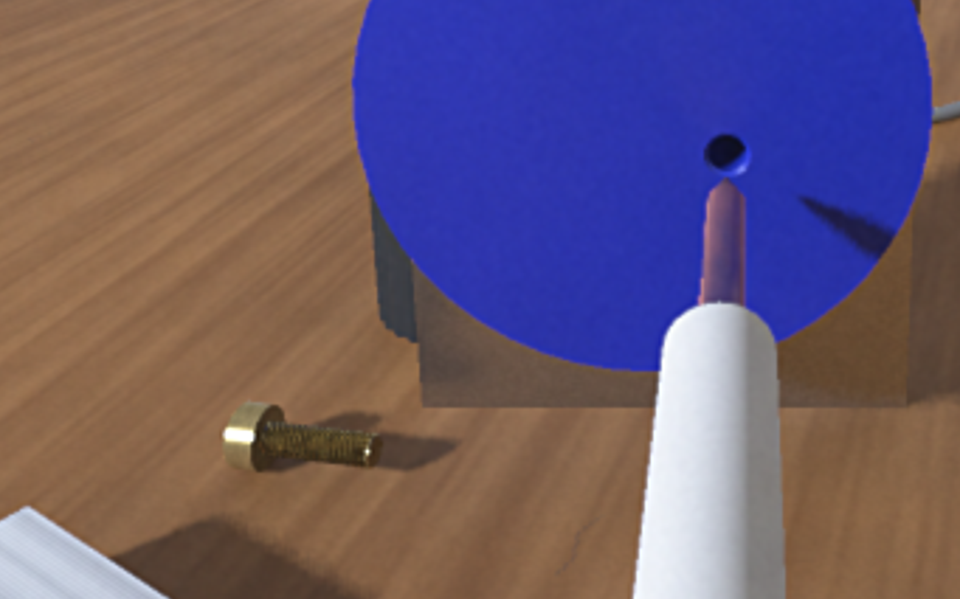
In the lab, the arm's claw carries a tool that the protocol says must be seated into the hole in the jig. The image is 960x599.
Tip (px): (727, 179)
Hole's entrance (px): (727, 155)
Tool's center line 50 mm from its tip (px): (717, 420)
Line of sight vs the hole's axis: 23 degrees
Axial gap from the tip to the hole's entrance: 7.2 mm
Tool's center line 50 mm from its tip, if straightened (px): (718, 420)
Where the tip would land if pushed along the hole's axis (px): (727, 156)
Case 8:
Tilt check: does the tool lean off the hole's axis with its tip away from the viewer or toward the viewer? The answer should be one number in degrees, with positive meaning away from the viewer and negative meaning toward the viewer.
0
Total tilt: 0 degrees
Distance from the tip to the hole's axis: 0.2 mm
